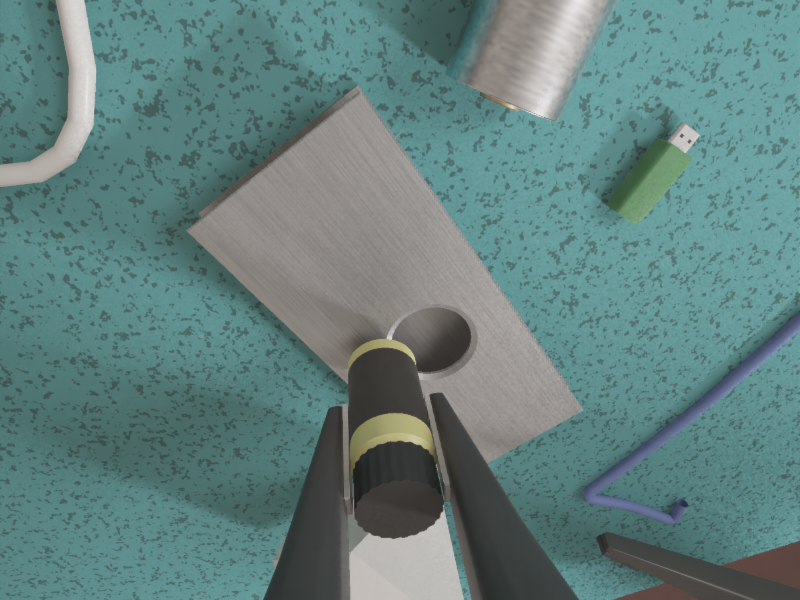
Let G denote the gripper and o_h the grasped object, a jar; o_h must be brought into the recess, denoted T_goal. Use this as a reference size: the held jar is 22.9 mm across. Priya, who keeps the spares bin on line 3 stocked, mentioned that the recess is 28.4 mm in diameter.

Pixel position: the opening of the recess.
[432, 343]

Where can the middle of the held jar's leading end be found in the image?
[381, 363]

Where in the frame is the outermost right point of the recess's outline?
[471, 335]

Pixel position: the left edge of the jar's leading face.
[354, 368]

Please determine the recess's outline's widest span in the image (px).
81

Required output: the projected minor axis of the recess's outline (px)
65

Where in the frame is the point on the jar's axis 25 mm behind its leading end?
[387, 414]

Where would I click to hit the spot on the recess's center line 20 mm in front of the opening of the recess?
[442, 380]

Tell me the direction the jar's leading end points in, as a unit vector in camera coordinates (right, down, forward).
[-0.11, -0.50, 0.86]

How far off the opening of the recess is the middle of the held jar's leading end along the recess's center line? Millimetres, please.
4.6 mm

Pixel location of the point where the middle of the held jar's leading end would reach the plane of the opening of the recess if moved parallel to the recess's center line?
[380, 355]

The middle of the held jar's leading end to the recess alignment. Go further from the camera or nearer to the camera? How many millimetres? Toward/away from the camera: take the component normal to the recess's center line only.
0.3 mm nearer

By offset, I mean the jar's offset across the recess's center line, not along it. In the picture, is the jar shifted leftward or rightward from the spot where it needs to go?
It's shifted leftward.
